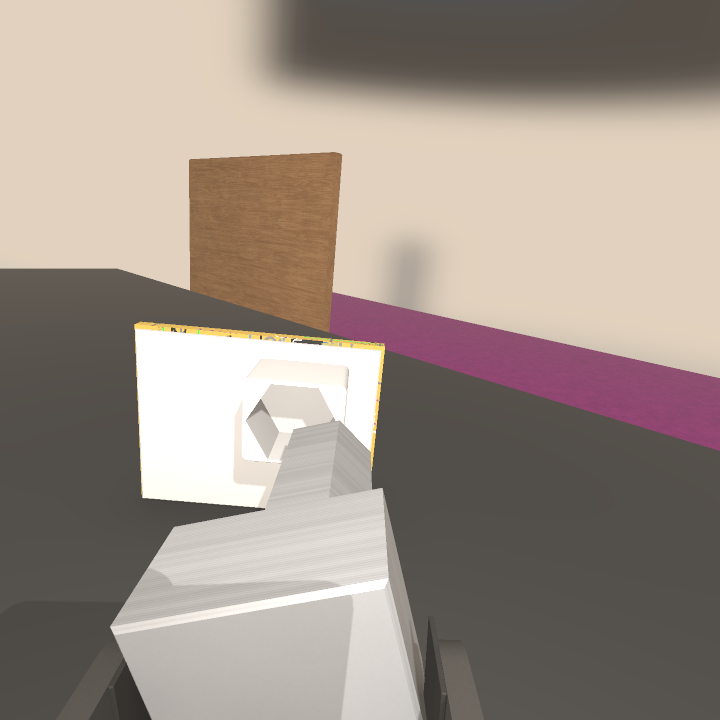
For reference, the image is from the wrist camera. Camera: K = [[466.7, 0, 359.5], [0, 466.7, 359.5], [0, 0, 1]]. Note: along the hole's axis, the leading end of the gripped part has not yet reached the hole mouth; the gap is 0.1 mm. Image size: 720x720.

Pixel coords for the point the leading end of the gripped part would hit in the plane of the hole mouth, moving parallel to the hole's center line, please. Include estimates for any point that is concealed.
(326, 459)
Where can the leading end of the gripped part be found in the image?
(326, 459)
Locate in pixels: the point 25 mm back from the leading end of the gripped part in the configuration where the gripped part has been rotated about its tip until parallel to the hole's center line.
(320, 495)
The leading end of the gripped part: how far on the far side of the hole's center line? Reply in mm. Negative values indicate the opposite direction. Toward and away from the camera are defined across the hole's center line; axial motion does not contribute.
+10.6
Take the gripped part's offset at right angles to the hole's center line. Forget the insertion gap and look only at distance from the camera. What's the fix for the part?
Move it toward the camera.
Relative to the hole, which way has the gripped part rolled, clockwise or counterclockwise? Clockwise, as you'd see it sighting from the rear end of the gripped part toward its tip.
Counterclockwise
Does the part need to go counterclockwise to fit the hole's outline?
No
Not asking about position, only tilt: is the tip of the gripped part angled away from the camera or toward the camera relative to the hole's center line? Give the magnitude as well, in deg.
0.0°
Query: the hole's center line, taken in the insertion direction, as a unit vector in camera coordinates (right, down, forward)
[0.01, -0.27, 0.96]
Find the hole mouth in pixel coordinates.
(292, 424)
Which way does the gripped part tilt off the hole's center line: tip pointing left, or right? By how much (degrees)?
0.0°
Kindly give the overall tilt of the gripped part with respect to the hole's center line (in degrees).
0.0
